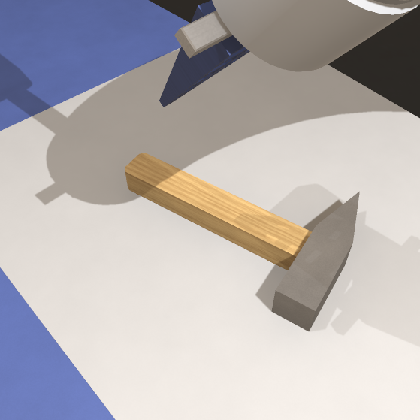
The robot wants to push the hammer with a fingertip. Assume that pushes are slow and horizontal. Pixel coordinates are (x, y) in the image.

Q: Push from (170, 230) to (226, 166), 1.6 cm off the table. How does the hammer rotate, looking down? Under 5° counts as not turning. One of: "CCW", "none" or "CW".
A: CW
